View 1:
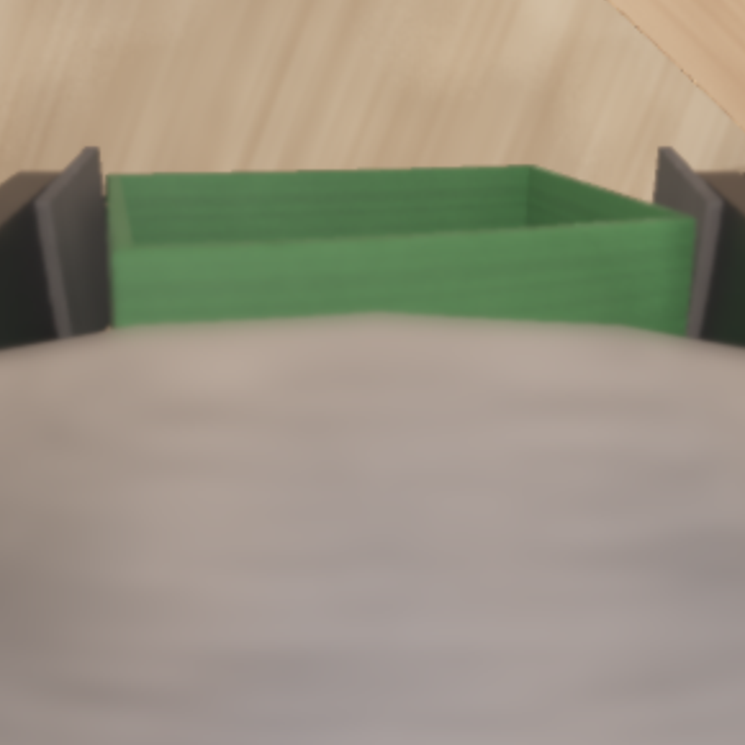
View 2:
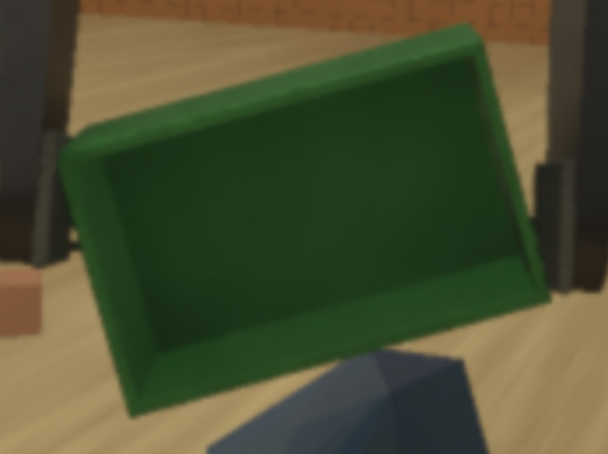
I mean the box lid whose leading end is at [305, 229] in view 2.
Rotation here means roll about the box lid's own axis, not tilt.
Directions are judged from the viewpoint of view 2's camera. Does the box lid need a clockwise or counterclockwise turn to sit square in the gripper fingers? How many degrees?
19° clockwise
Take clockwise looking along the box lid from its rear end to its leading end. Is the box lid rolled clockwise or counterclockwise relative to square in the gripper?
Clockwise
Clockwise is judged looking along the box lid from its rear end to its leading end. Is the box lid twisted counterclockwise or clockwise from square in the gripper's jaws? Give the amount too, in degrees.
19° clockwise
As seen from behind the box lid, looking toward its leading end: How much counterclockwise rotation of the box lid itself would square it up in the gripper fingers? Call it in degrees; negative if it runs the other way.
19
